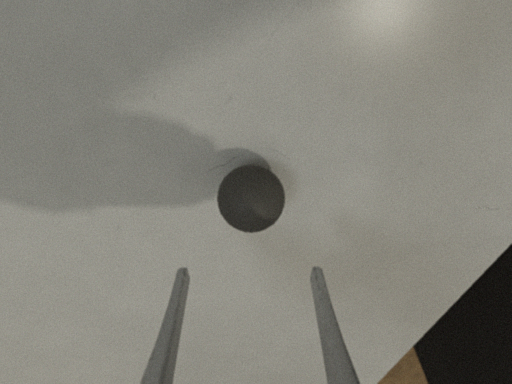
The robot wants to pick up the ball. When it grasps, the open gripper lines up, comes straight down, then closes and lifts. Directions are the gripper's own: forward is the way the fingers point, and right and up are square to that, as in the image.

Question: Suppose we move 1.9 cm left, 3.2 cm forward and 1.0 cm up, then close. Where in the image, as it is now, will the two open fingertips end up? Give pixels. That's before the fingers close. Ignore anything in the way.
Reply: [159, 206] and [267, 206]

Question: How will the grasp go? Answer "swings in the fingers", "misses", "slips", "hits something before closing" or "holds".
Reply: hits something before closing

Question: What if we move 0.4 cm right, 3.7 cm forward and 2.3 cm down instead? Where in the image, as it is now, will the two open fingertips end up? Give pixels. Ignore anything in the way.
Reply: [211, 239] and [302, 239]

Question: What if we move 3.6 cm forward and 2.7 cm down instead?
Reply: [204, 246] and [295, 246]

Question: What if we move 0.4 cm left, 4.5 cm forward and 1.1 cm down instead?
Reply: [197, 217] and [290, 217]

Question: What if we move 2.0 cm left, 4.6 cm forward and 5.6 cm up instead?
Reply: [142, 109] and [267, 110]

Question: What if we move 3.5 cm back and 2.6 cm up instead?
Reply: [157, 327] and [341, 325]

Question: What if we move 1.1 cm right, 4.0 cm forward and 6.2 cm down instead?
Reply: [226, 272] and [304, 272]

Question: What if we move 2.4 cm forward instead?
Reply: [196, 232] and [303, 232]
